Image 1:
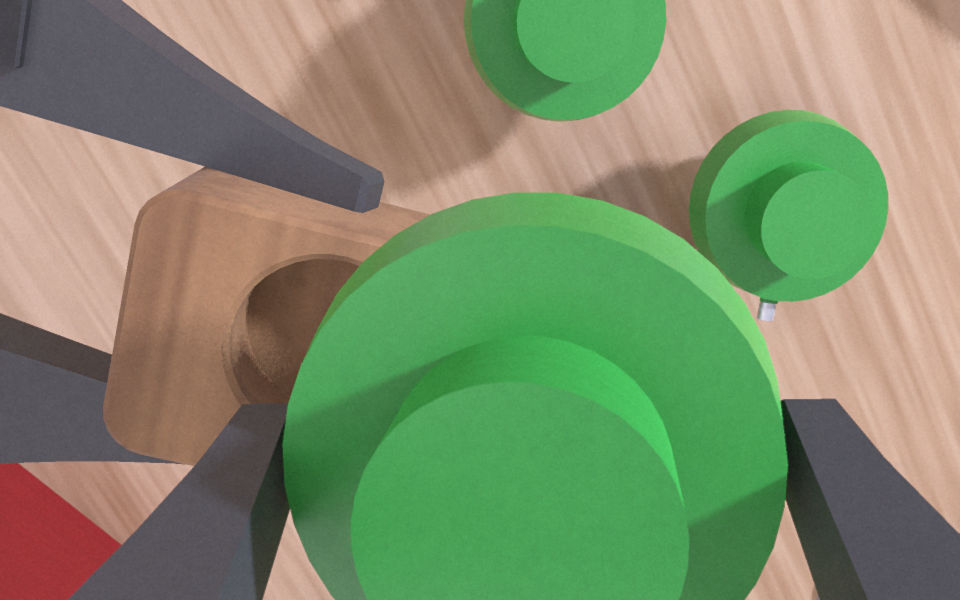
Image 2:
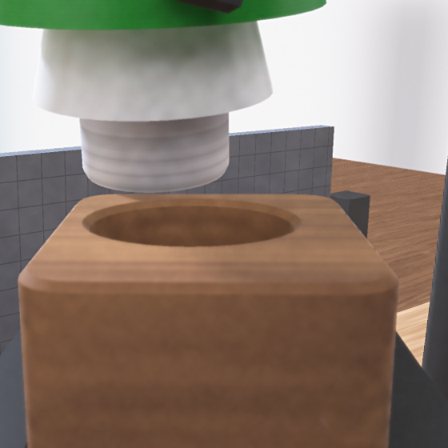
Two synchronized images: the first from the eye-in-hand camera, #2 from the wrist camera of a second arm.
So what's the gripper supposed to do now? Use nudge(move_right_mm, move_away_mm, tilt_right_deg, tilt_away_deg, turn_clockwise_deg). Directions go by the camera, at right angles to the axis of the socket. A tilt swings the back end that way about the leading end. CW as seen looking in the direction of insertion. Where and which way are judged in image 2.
nudge(5.5, -32.4, 1, 9, 0)
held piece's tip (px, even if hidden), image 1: (545, 365)
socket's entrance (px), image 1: (325, 354)
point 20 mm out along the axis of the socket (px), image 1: (306, 404)
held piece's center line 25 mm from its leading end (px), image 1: (536, 422)
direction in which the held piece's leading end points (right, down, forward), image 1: [0.11, -0.22, 0.97]
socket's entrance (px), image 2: (191, 219)
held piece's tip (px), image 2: (156, 169)
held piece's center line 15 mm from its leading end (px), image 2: (153, 87)
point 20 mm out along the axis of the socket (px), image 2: (191, 75)
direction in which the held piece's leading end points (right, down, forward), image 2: [0.03, 0.92, 0.39]
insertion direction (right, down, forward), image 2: [0.01, 0.97, 0.24]
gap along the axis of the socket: 2 mm
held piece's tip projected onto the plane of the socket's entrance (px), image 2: (156, 180)
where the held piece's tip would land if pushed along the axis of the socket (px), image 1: (544, 360)

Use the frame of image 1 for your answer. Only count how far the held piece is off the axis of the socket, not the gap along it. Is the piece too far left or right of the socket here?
right

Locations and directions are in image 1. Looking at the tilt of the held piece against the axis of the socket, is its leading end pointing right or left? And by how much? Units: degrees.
8° right
